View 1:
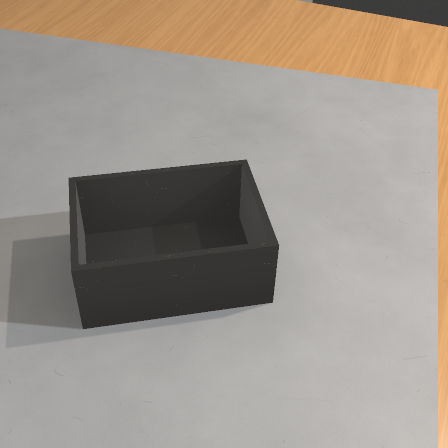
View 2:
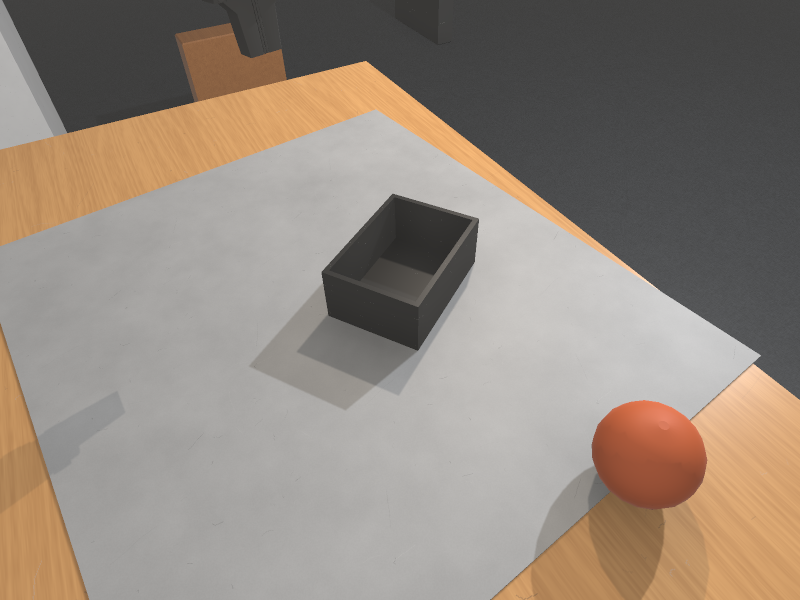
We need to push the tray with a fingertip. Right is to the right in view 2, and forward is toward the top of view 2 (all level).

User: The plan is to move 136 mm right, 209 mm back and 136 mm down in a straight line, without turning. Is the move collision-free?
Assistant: Yes.
